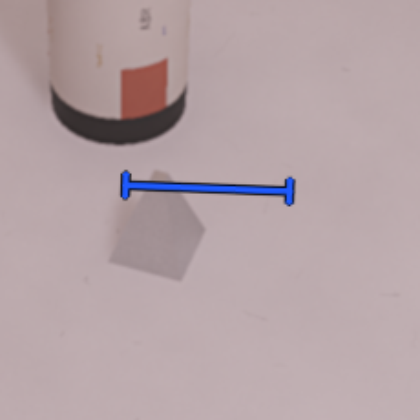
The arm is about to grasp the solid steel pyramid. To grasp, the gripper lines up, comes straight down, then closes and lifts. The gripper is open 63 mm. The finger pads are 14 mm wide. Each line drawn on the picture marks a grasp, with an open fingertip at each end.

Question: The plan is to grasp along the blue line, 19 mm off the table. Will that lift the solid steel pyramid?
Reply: No
